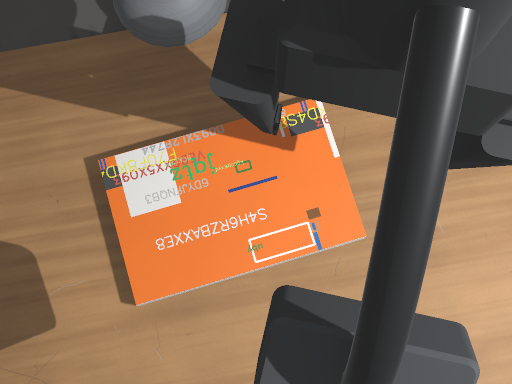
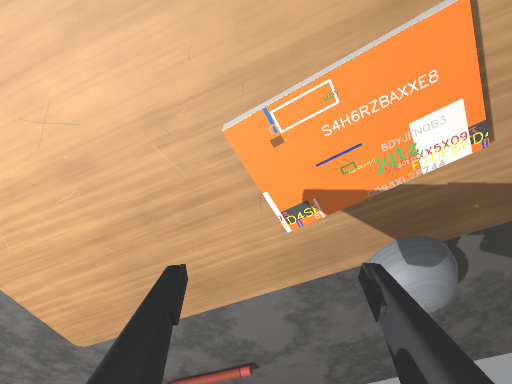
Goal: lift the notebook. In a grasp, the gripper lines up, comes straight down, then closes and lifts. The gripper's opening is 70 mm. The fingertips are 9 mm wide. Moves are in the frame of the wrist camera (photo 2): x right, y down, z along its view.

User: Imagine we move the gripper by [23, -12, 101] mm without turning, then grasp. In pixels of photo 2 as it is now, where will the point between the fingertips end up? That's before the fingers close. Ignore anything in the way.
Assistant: [296, 219]

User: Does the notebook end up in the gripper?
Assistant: No.

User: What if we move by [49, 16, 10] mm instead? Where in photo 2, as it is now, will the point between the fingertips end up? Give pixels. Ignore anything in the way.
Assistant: [384, 300]

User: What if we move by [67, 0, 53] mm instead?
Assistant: [382, 246]
